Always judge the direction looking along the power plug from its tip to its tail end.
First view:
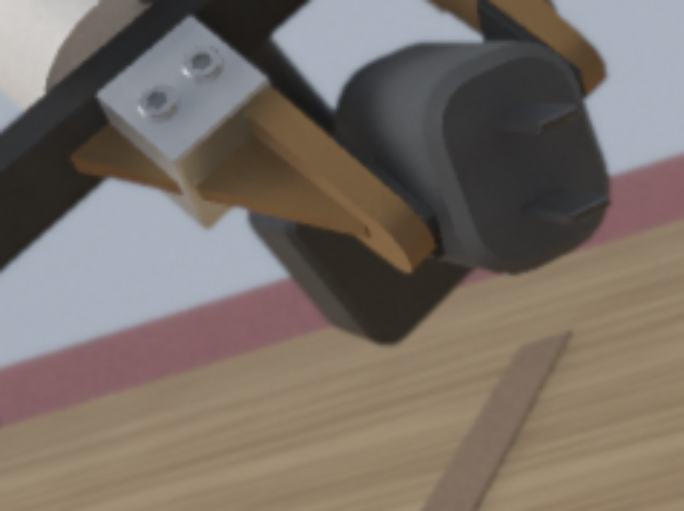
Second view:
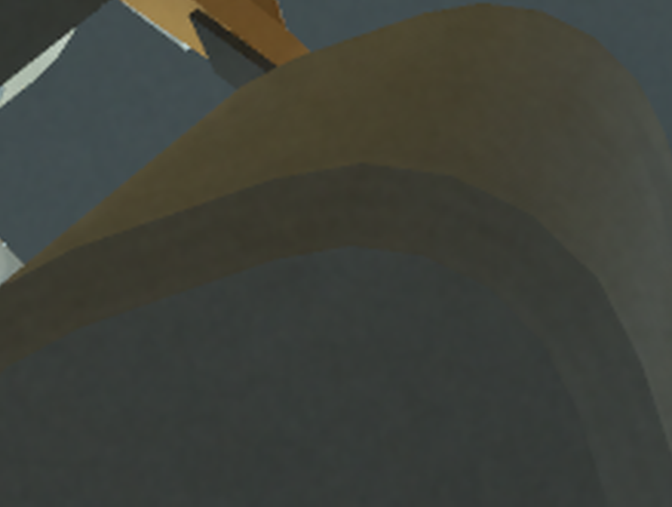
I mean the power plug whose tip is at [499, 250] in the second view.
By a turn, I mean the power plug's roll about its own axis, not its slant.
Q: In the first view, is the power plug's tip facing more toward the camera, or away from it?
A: Toward

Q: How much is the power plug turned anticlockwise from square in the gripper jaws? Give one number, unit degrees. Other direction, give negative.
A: -19

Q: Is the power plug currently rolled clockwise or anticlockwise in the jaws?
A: Clockwise
